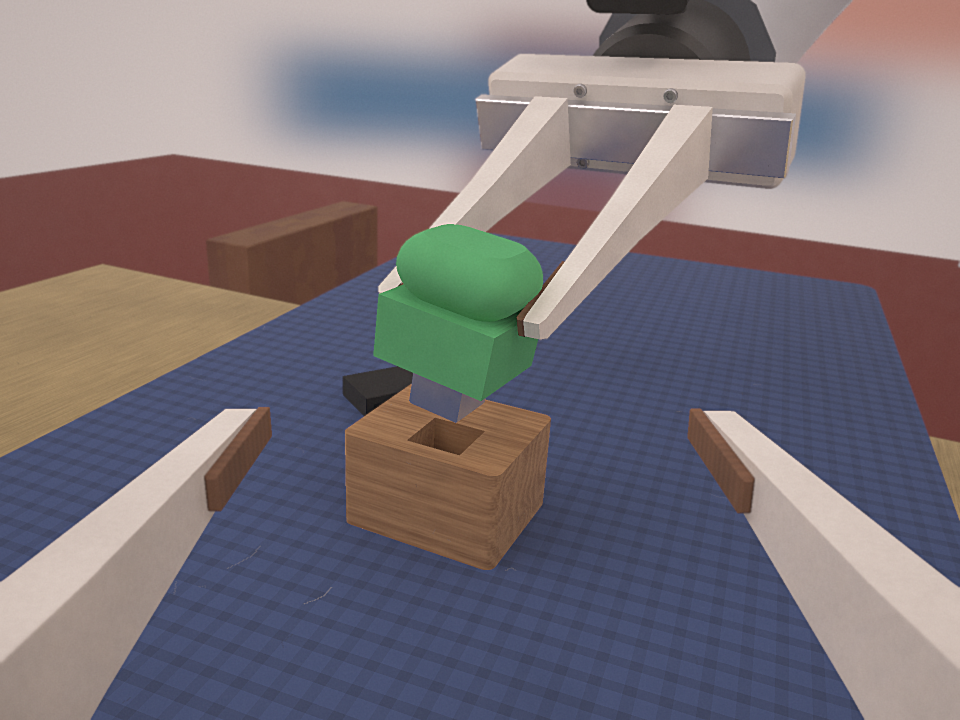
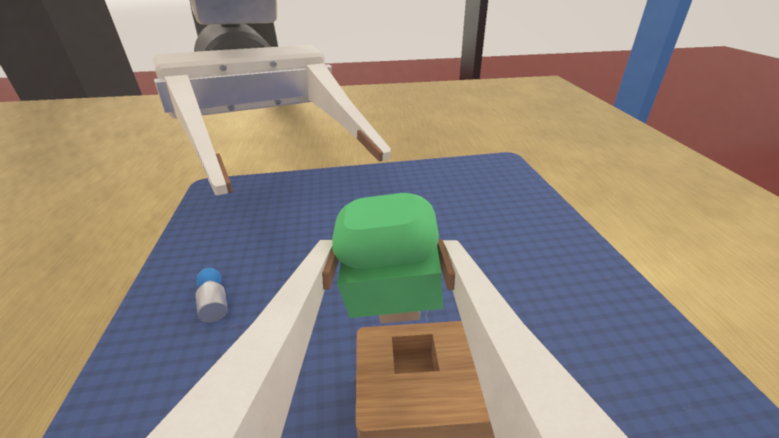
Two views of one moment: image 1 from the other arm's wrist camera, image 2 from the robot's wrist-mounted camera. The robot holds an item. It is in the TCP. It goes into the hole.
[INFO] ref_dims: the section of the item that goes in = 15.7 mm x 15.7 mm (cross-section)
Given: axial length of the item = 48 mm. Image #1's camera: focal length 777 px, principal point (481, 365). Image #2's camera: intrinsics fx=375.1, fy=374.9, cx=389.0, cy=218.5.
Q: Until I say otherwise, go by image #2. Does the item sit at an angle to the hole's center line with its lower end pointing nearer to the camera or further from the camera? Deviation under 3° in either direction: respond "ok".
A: ok

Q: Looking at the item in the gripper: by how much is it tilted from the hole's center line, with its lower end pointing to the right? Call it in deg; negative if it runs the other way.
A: +7.2

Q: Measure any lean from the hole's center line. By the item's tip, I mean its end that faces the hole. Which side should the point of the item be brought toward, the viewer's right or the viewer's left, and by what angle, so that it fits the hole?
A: The viewer's left, 7.2°

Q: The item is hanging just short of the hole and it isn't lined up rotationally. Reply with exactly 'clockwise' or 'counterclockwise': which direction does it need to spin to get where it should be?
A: counterclockwise

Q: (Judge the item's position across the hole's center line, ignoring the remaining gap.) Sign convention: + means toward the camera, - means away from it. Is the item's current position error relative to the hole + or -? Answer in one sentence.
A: The error is -.

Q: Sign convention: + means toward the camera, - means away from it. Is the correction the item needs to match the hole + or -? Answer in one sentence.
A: The correction is +.

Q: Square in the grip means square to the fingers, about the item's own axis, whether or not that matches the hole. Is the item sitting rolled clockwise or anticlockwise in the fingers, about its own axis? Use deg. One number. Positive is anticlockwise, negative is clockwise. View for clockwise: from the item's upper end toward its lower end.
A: +0.1
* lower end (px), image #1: (447, 403)
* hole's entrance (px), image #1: (446, 435)
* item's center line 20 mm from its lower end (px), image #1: (458, 339)
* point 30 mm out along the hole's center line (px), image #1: (450, 343)
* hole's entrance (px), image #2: (414, 353)
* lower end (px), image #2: (400, 307)
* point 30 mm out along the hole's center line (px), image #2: (415, 302)
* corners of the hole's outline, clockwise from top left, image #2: (391, 336), (432, 333), (439, 370), (394, 374)
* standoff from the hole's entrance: 16.3 mm
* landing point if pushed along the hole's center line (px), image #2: (400, 333)
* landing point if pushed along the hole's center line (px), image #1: (445, 454)
